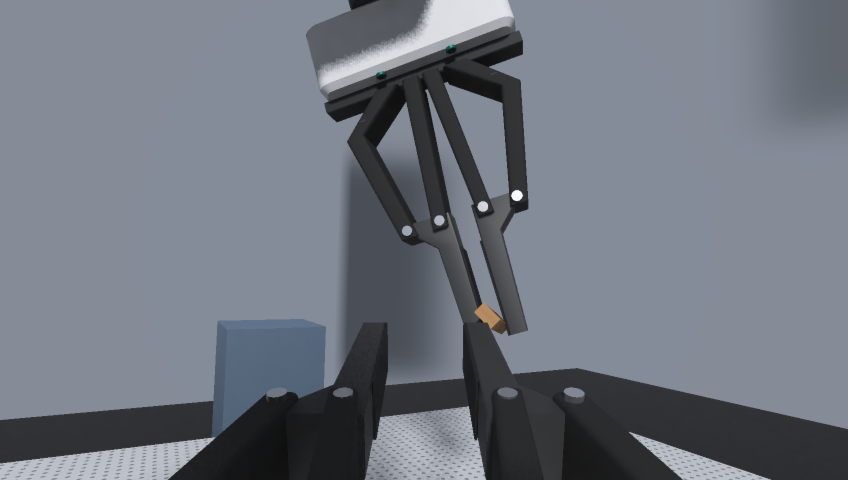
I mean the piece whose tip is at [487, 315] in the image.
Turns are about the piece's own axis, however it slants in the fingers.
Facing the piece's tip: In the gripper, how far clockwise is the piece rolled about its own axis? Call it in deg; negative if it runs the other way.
-29
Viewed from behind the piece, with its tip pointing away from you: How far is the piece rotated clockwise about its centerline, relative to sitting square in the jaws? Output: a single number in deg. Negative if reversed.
29
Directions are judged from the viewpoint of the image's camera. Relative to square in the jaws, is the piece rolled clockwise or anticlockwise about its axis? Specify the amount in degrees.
anticlockwise, 29°
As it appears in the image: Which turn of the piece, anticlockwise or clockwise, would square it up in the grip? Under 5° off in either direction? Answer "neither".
clockwise
